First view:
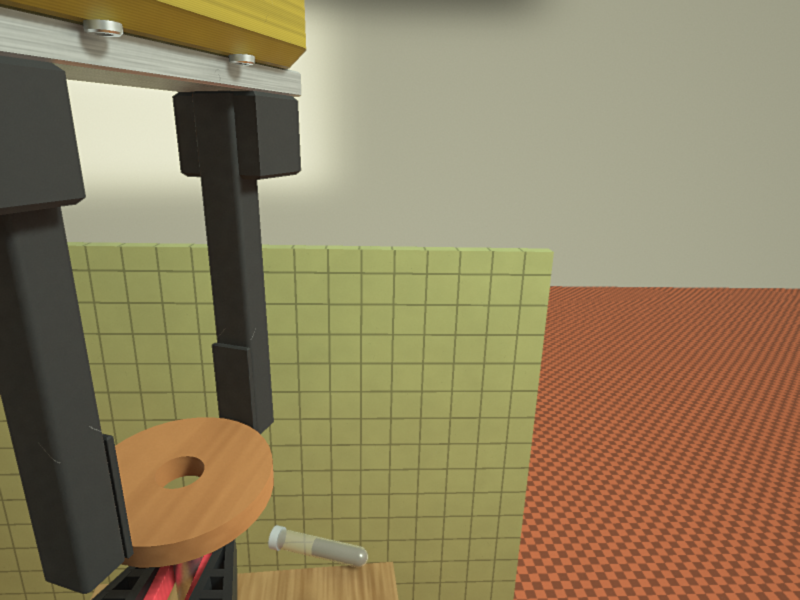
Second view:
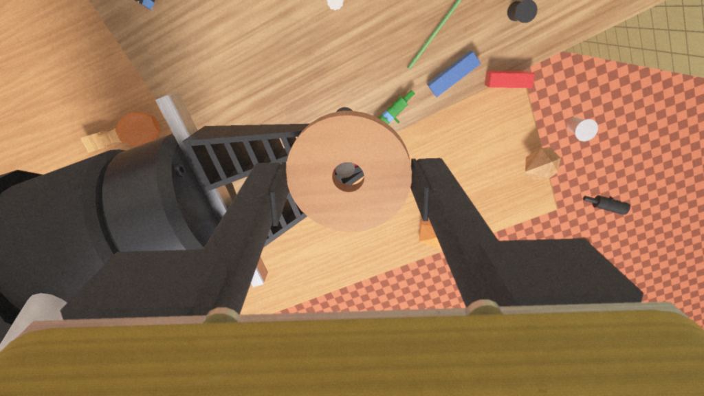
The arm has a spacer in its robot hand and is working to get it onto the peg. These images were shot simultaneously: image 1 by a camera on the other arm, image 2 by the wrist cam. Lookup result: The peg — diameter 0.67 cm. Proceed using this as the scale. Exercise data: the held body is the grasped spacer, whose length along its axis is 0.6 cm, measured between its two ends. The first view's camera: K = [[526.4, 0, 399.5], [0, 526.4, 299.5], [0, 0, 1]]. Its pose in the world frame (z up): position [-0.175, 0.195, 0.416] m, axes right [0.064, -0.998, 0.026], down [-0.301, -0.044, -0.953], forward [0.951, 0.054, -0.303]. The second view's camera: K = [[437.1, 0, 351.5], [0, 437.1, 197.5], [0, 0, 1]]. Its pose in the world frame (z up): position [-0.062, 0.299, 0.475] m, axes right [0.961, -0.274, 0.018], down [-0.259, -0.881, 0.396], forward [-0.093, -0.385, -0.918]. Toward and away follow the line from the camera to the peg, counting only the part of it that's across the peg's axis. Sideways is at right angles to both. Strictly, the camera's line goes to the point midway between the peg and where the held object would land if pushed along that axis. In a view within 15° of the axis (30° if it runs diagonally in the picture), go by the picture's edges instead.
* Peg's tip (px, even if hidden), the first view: (180, 504)
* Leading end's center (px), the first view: (183, 491)
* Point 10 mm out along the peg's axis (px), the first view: (175, 468)
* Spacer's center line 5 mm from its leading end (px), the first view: (180, 475)
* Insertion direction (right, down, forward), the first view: [-0.01, 0.95, 0.30]
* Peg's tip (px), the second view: (345, 168)
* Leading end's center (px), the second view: (349, 170)
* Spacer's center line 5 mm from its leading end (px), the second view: (348, 176)
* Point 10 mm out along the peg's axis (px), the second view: (345, 178)
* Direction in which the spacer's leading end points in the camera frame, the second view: [0.08, -0.43, 0.90]
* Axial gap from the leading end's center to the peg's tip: 2.4 mm
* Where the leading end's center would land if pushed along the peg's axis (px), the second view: (349, 168)
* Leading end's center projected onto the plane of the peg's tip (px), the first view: (184, 500)
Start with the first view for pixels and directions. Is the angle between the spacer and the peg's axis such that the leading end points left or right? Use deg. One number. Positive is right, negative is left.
1
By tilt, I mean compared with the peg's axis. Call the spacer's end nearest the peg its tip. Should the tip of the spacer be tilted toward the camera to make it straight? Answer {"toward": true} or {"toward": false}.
{"toward": true}
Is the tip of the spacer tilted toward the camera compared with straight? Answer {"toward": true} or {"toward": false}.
{"toward": false}
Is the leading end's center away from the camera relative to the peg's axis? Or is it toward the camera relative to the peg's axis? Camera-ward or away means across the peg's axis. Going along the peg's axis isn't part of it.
Away
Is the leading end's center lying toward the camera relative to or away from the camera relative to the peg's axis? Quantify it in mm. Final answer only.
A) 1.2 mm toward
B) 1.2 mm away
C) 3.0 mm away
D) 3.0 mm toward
B
